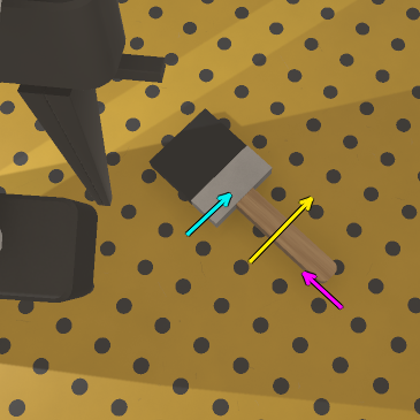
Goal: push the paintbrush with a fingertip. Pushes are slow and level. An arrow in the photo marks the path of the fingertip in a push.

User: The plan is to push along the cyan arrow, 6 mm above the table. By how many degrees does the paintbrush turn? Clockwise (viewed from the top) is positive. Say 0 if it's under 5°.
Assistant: 0
